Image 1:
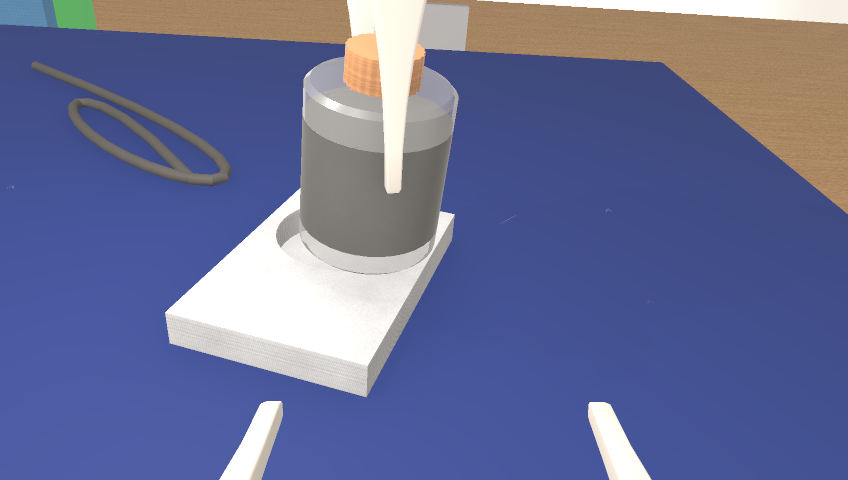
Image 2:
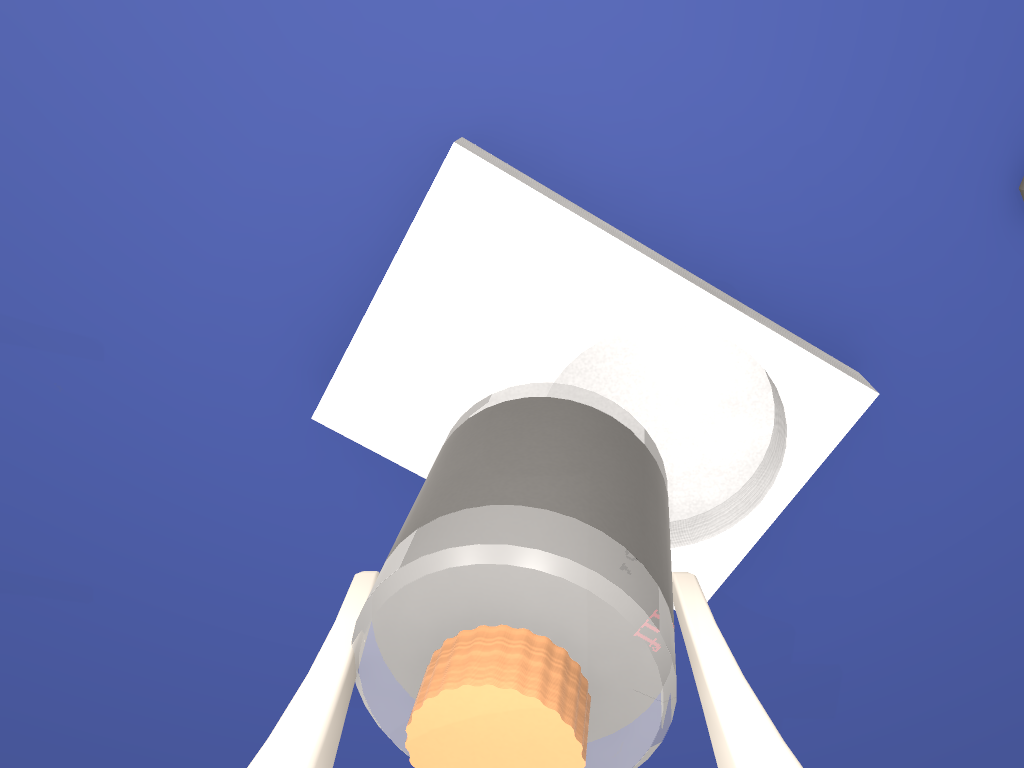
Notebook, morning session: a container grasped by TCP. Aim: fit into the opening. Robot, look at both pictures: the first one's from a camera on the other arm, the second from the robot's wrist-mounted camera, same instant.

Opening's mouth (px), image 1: (347, 232)
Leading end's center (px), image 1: (367, 235)
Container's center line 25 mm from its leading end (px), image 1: (372, 180)
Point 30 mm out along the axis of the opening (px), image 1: (348, 168)
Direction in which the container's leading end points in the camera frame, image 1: [-0.13, 0.81, 0.57]
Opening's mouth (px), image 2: (659, 443)
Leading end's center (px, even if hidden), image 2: (551, 483)
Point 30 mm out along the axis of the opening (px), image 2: (675, 507)
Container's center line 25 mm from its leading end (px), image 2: (537, 548)
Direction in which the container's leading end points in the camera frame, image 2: [0.15, -0.40, 0.90]
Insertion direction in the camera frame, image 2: [0.07, -0.37, 0.93]
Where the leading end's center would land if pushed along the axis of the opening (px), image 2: (552, 456)
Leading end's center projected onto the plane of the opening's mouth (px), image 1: (366, 264)

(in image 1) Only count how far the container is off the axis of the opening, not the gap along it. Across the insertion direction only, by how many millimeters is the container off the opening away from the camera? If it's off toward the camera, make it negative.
-24.7 mm

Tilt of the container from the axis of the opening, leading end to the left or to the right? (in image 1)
Left

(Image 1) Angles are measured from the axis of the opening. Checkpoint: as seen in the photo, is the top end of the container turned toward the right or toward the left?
right

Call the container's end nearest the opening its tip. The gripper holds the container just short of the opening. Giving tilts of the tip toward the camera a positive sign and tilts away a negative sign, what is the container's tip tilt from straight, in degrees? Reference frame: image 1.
-5°

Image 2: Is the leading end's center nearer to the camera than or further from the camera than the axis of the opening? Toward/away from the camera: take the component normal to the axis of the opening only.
Further

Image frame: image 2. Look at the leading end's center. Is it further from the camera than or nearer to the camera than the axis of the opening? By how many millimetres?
1.2 mm further
